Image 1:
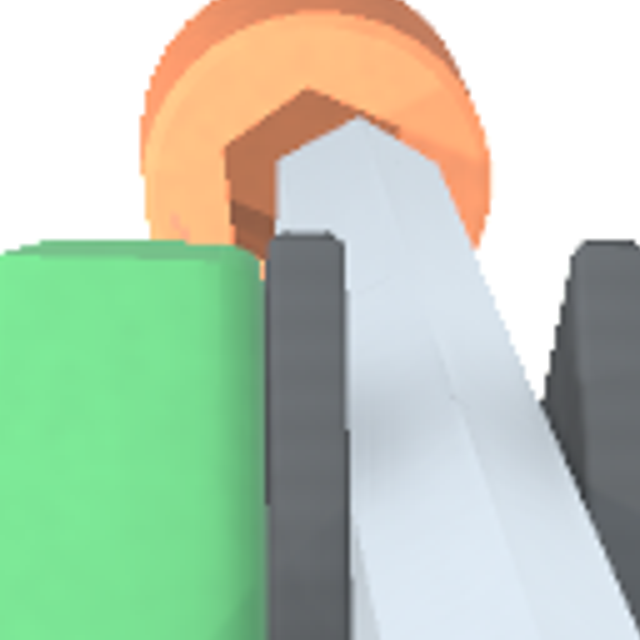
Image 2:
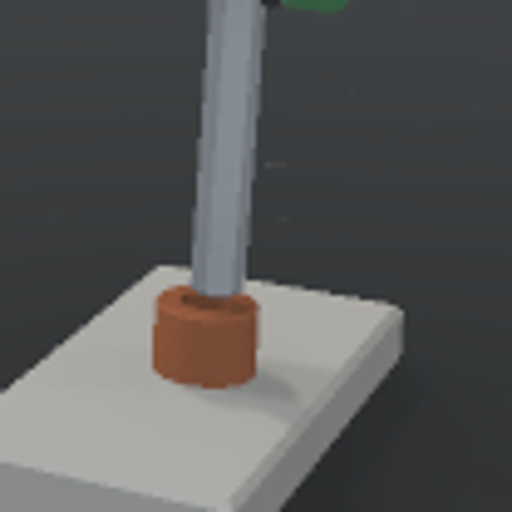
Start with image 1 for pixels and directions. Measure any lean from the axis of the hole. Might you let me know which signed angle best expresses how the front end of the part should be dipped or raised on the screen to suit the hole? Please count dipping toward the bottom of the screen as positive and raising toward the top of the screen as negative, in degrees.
-3°
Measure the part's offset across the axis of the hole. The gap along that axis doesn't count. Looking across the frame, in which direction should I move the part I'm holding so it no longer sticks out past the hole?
To the left.
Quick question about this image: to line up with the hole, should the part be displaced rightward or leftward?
It should be displaced leftward.
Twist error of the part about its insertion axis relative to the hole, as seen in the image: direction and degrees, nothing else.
clockwise 8°
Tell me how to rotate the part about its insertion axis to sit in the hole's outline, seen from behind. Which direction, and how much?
Counterclockwise, 8 degrees
